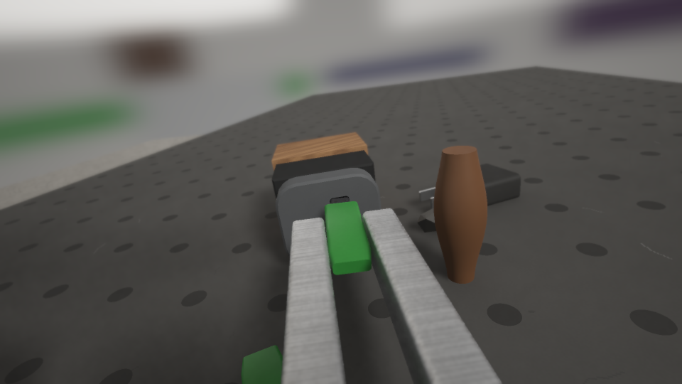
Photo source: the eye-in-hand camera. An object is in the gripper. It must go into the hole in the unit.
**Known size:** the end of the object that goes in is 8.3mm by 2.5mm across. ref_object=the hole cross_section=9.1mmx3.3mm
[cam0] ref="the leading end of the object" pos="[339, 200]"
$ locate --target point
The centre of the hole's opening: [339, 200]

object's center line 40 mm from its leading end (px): [349, 254]
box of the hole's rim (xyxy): [329, 195, 349, 204]
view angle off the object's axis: 26°
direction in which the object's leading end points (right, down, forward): [-0.08, -0.41, 0.91]
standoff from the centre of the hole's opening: 7.4 mm
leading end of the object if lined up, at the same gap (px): [341, 206]
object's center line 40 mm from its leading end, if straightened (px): [352, 246]
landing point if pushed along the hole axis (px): [338, 194]
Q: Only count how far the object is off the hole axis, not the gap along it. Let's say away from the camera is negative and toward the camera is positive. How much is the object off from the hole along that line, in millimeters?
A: +3.0 mm
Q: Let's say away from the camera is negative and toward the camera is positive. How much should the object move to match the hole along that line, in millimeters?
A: -3.0 mm
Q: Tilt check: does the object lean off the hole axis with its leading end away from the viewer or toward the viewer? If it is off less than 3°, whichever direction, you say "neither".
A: toward
